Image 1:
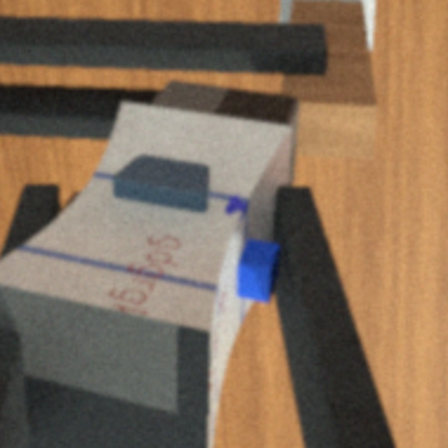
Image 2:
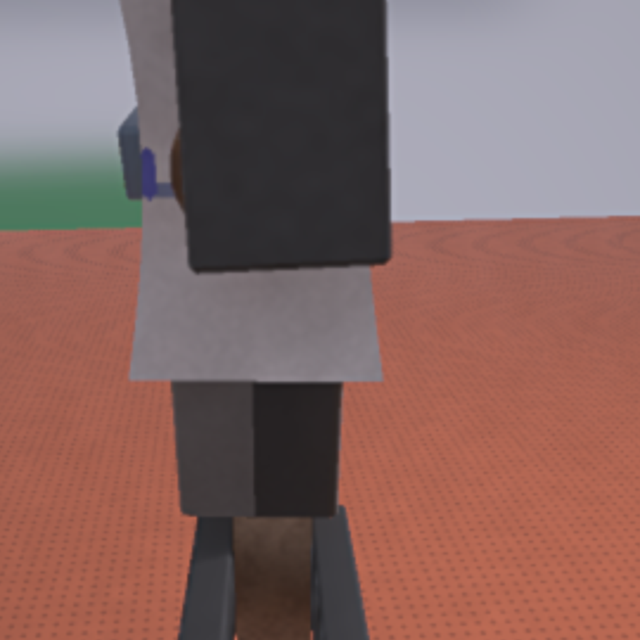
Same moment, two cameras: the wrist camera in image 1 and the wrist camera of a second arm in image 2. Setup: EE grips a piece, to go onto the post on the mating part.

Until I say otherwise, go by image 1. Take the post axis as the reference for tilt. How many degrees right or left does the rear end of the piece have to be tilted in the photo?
8° right.
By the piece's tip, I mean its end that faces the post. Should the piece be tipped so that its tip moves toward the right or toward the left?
Its tip should move toward the left.
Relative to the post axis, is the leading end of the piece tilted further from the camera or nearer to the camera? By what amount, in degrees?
1° nearer
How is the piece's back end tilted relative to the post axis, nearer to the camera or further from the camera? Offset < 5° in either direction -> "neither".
neither
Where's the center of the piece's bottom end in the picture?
x=230, y=131
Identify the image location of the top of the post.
x=326, y=130
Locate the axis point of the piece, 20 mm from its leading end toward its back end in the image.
x=188, y=210
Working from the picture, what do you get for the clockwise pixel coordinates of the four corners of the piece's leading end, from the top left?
x=167, y=78, x=300, y=96, x=294, y=183, x=167, y=163
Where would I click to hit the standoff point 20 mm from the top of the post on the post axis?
x=326, y=211
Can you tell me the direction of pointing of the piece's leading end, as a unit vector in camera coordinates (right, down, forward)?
[0.31, -0.36, 0.88]
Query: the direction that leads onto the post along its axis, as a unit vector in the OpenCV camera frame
[0.18, -0.36, 0.91]
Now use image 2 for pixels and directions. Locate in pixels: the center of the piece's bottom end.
x=261, y=455
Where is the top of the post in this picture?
x=271, y=430
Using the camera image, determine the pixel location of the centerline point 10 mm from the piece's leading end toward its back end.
x=260, y=360
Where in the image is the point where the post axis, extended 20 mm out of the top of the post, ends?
x=269, y=247
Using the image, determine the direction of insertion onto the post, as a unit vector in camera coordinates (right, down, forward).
[0.01, 0.94, 0.35]
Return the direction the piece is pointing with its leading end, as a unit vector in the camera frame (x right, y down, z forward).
[0.01, 0.88, 0.47]
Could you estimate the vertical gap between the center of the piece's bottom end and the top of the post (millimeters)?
3.6
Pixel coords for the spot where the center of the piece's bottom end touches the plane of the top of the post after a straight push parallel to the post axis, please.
x=262, y=490
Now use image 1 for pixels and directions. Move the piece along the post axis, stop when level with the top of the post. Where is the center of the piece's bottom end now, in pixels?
x=233, y=119
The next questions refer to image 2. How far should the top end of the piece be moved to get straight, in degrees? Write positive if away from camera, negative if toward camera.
+8°
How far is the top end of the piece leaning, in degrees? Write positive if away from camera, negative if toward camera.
-8°
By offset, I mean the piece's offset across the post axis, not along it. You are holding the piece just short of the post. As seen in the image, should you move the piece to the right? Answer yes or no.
Yes
